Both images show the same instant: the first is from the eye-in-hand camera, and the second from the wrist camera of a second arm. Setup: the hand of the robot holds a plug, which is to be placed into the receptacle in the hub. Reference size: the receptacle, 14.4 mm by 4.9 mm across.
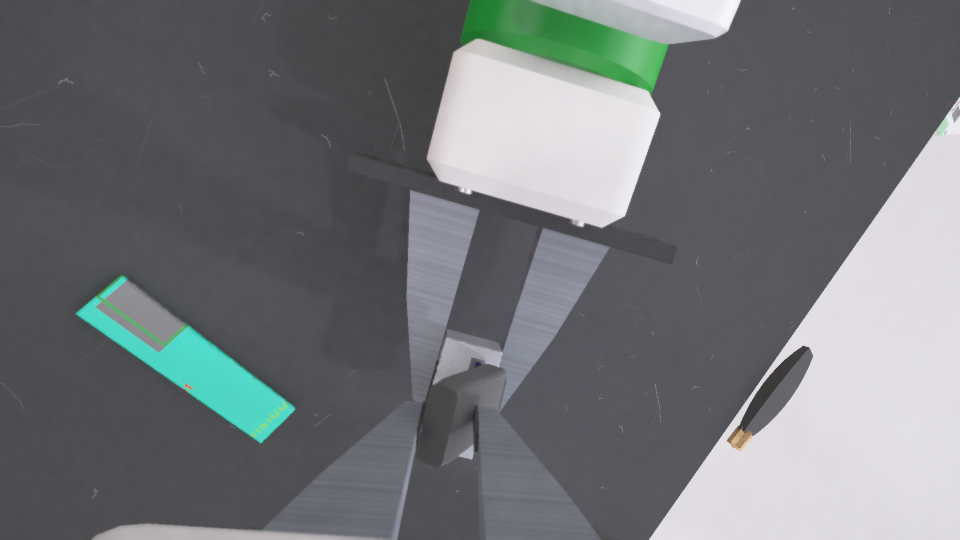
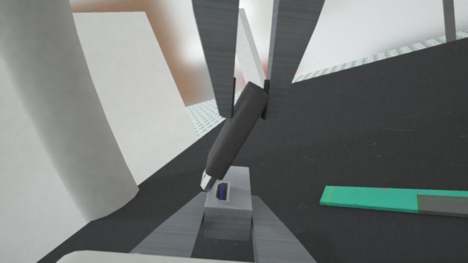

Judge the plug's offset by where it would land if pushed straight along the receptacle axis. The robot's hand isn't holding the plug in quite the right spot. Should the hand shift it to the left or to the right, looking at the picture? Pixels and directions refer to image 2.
It should shift it to the right.
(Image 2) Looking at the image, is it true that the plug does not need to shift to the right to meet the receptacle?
No
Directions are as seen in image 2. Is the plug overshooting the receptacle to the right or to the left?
left
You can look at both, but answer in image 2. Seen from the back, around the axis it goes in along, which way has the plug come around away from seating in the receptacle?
Counterclockwise
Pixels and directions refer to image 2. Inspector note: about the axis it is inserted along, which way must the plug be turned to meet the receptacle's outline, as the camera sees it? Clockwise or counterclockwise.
clockwise
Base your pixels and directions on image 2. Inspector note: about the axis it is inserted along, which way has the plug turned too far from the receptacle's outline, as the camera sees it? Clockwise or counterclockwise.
counterclockwise
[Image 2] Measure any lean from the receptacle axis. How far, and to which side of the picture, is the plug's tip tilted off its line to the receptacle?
24° to the left
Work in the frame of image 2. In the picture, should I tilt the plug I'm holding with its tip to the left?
No
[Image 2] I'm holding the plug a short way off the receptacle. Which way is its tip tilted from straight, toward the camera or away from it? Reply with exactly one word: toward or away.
away
